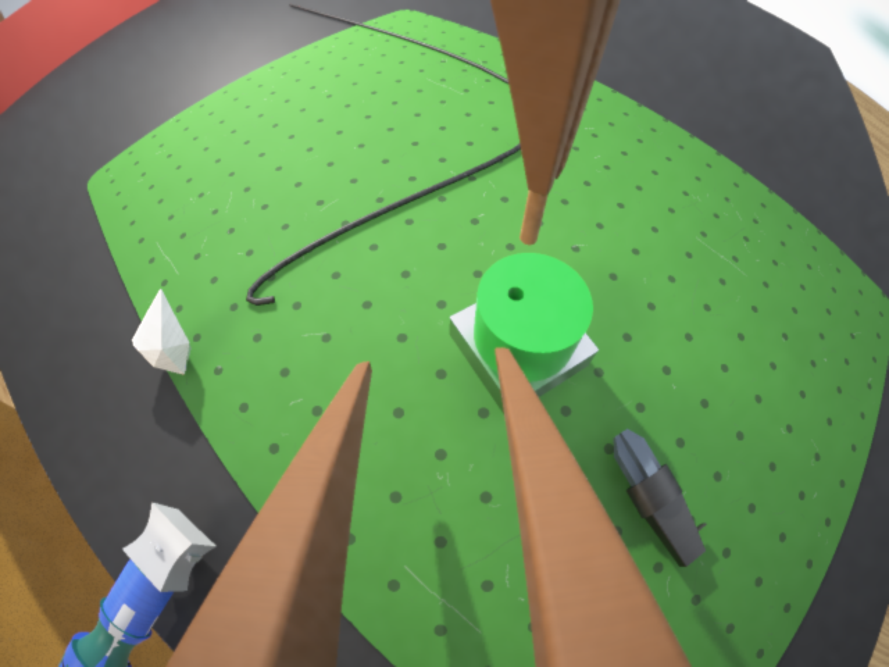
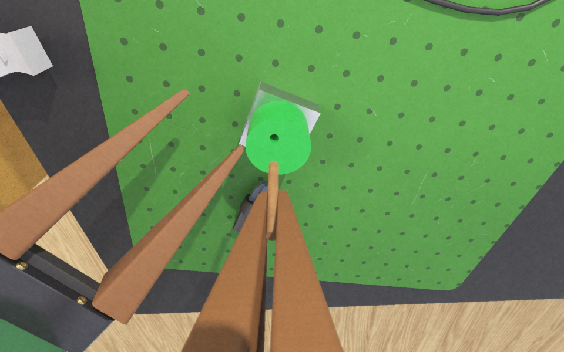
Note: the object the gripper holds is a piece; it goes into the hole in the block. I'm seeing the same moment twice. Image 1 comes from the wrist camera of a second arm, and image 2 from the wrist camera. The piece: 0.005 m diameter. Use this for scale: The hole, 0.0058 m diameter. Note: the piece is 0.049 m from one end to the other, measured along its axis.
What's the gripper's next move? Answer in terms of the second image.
It's lined up and straight, so slide it straight in.
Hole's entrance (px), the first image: [515, 293]
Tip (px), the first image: [528, 238]
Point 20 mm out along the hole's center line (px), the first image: [524, 257]
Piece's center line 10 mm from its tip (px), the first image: [533, 214]
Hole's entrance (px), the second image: [274, 138]
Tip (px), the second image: [273, 165]
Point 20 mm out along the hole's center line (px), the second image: [273, 156]
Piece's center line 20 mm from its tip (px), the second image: [273, 189]
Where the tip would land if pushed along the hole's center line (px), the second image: [274, 138]
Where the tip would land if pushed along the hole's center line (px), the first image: [515, 293]
